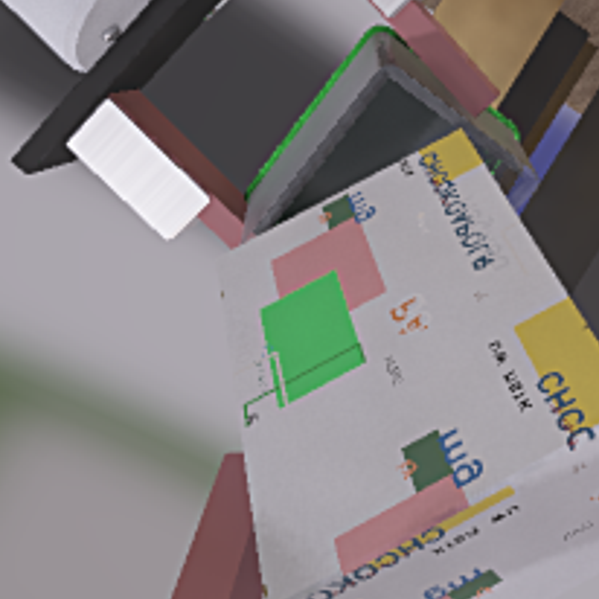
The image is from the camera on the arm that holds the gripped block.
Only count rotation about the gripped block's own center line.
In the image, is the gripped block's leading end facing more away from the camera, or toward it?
Away
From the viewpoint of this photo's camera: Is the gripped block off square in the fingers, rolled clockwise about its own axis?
No
